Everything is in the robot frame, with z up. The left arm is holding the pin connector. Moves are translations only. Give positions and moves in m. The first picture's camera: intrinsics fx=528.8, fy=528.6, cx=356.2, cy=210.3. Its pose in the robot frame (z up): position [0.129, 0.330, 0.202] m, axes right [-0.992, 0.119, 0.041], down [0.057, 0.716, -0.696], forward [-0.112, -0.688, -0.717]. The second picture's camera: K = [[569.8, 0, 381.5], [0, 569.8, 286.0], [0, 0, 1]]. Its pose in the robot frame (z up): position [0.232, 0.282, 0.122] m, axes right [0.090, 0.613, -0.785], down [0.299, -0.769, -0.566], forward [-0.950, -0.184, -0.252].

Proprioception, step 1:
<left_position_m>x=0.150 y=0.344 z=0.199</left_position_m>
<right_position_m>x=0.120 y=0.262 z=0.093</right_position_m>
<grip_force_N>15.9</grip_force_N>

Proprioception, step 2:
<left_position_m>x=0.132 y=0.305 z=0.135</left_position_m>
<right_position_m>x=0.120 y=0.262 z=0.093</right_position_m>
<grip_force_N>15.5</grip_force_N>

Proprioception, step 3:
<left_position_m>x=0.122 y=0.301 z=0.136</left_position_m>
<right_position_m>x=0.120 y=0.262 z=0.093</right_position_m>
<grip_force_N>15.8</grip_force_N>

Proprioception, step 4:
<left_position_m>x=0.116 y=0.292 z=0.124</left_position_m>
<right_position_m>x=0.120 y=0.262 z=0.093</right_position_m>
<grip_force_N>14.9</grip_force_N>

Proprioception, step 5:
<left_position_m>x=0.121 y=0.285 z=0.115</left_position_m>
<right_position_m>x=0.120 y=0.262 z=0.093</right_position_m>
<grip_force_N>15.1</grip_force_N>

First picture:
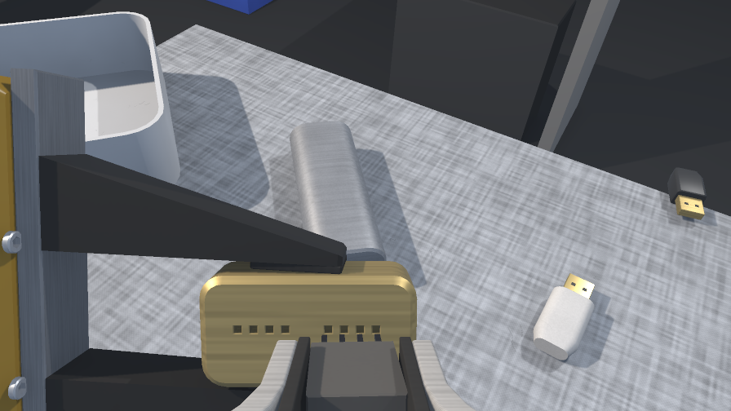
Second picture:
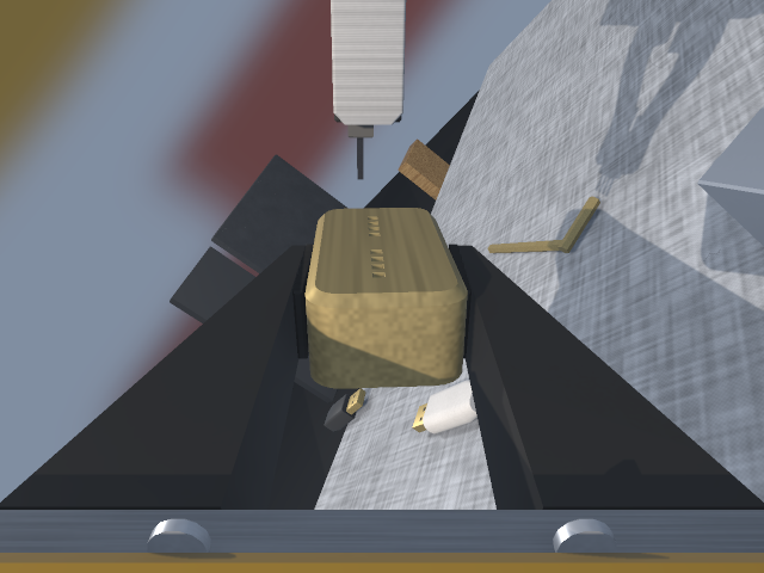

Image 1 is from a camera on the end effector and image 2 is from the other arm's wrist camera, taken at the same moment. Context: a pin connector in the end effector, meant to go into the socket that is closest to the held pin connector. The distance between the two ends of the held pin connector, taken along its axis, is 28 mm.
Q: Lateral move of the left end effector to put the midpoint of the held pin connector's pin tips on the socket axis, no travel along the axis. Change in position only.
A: x=0.000 y=0.002 z=-0.002
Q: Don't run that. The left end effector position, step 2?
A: x=0.132 y=0.305 z=0.135
